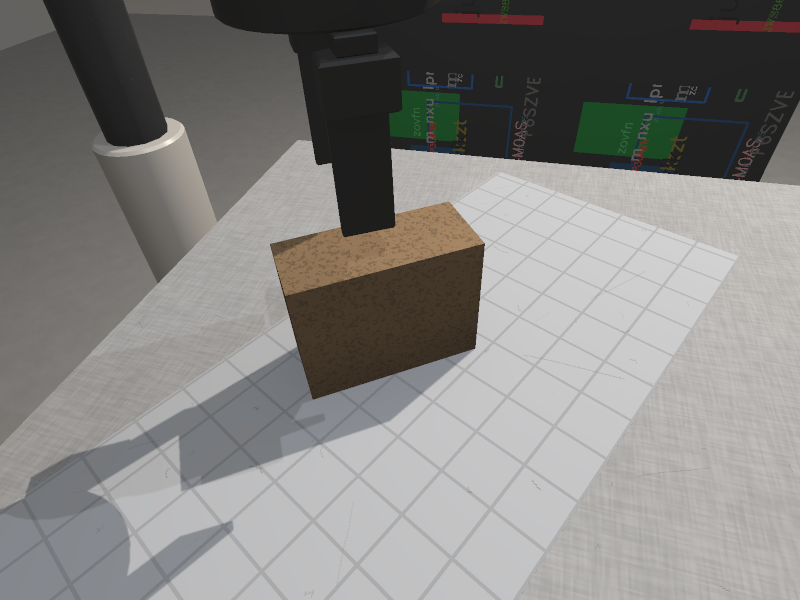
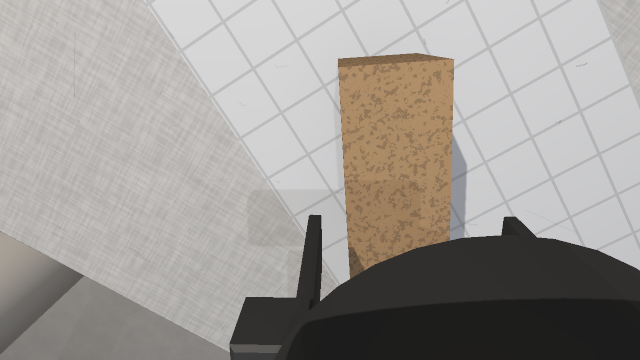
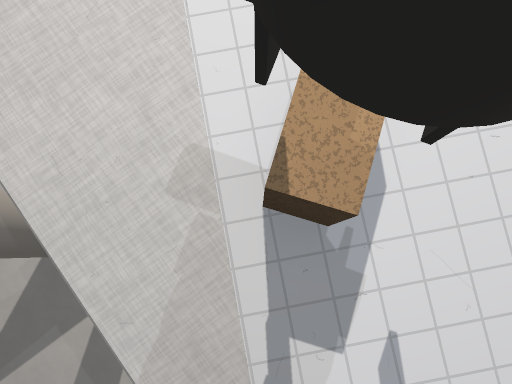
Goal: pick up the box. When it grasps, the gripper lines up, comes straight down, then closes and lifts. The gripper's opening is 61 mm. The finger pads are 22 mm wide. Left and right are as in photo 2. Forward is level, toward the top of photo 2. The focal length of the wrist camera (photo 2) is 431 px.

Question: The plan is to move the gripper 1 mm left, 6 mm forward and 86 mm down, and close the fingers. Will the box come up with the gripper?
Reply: Yes.

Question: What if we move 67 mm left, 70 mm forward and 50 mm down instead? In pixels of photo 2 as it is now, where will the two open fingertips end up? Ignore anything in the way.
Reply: (163, 33) and (310, 32)

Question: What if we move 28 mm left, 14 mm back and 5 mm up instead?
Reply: (240, 284) and (415, 286)

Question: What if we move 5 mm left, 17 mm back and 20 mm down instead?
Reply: (310, 258) and (461, 260)

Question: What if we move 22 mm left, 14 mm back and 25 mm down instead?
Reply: (270, 245) and (417, 247)

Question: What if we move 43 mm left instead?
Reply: (200, 240) and (373, 242)

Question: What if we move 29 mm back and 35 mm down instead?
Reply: (324, 266) and (462, 268)

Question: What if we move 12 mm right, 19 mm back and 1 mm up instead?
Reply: (355, 291) and (528, 294)
